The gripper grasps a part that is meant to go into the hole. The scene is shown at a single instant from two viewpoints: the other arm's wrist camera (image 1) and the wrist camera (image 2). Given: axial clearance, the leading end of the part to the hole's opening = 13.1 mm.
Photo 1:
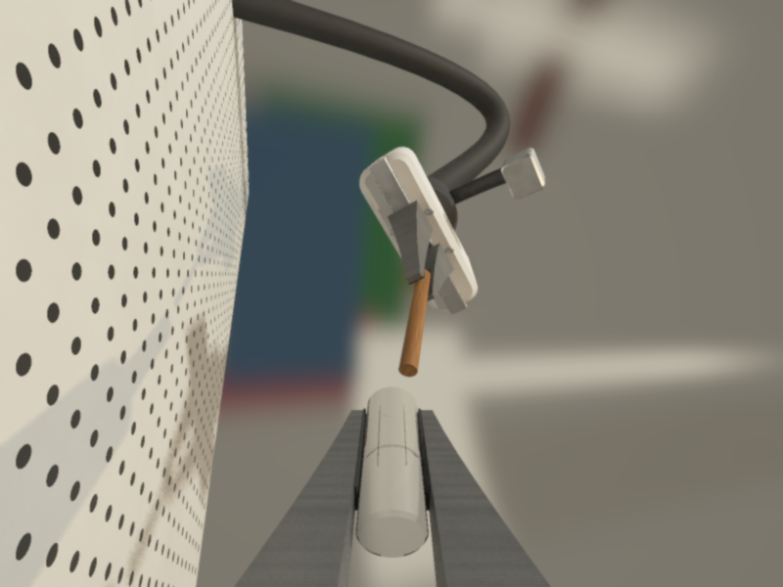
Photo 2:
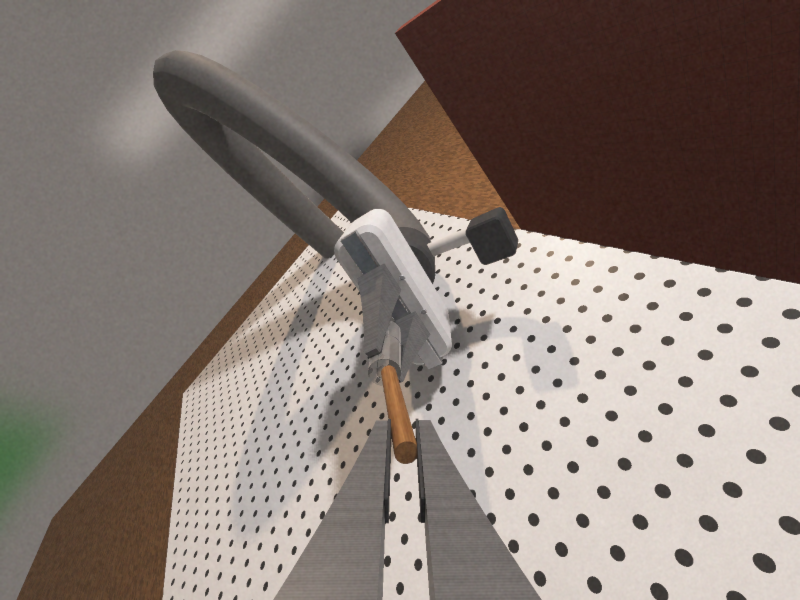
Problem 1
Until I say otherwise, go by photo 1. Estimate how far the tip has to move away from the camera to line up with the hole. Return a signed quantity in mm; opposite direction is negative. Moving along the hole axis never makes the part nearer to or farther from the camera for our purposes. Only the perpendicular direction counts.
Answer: 7.0
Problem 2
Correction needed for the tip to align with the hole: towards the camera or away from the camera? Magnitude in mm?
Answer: away, 7.0 mm
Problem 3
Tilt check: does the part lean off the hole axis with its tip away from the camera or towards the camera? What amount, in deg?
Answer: away, 13 degrees
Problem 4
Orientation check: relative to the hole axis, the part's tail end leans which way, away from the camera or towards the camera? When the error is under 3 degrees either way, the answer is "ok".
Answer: towards
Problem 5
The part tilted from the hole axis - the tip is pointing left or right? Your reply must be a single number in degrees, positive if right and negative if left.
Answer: -10
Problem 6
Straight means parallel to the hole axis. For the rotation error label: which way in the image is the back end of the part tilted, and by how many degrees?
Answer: Right, 10°
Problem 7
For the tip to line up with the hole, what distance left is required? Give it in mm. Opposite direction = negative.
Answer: 7.0
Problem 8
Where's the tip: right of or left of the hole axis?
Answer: right
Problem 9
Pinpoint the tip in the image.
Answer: (408, 370)
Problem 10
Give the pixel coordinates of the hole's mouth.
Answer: (391, 406)
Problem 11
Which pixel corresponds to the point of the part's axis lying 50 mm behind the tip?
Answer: (419, 297)
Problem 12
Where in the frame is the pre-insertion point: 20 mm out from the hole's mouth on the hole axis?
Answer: (391, 374)
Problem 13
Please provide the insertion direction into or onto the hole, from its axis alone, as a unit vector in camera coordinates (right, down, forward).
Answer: [0.00, 0.40, -0.91]
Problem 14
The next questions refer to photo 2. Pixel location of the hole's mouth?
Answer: (384, 372)
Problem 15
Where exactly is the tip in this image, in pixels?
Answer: (388, 372)
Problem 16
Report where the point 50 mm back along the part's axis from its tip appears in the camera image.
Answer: (399, 419)
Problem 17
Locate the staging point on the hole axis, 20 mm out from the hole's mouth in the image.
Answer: (383, 395)
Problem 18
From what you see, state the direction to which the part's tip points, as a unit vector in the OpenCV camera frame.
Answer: [-0.11, -0.16, 0.98]
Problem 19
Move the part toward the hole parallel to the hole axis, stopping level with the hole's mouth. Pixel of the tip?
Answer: (389, 358)
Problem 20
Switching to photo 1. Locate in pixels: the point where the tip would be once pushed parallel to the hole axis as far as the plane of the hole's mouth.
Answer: (409, 391)
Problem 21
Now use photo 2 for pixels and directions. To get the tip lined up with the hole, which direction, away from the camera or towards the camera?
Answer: away
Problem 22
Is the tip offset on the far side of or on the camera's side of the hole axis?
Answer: camera's side
